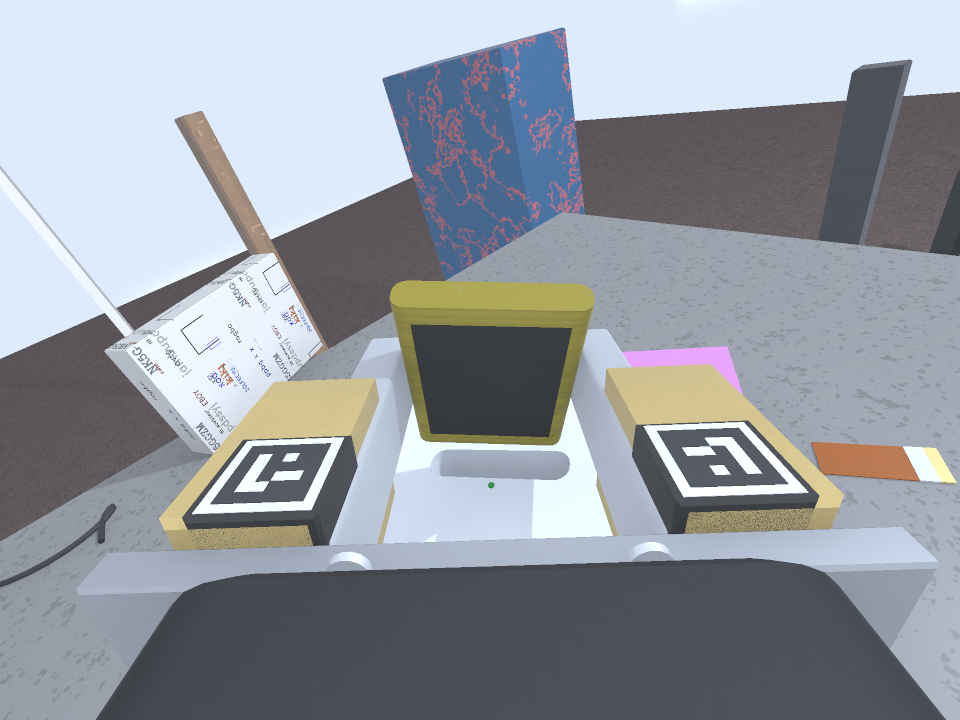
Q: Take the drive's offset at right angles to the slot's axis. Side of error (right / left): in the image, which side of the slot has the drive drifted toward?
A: Right

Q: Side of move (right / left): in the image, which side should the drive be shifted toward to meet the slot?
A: Left

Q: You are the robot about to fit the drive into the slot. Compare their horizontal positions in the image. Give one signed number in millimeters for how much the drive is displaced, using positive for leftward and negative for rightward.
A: -0.9 mm

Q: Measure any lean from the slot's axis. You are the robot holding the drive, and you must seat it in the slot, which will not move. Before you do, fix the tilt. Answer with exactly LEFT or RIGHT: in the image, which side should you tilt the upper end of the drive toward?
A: LEFT

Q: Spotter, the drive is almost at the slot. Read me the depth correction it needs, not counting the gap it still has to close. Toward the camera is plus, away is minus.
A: +2.2 mm

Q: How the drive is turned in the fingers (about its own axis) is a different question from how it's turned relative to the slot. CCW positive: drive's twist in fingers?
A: -3°

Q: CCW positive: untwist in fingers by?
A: +3°

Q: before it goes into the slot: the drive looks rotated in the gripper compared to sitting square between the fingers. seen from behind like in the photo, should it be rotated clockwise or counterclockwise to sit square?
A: counterclockwise

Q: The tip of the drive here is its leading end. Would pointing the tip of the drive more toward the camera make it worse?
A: No

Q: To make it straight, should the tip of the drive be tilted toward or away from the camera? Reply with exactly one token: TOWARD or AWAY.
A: TOWARD

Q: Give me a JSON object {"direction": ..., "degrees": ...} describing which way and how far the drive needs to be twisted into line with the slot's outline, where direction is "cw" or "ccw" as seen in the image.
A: {"direction": "cw", "degrees": 9}
